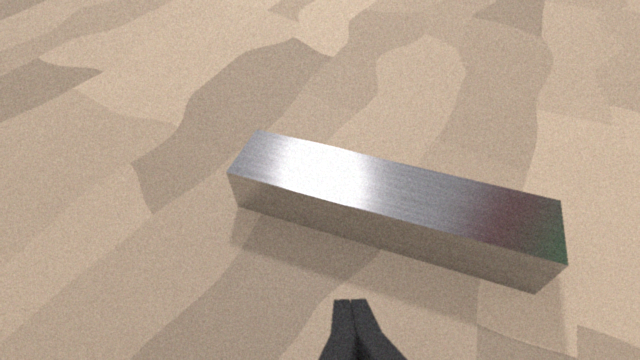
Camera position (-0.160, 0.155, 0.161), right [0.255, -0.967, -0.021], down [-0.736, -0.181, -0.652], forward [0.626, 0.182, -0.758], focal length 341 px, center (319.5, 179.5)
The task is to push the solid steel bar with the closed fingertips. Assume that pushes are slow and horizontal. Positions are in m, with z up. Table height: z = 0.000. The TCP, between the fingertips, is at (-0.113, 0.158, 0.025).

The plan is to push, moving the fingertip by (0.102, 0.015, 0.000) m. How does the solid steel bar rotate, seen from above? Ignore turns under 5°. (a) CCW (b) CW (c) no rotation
b

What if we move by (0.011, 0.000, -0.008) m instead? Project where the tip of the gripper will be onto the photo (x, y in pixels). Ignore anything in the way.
(354, 297)

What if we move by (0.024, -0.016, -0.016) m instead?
(392, 286)
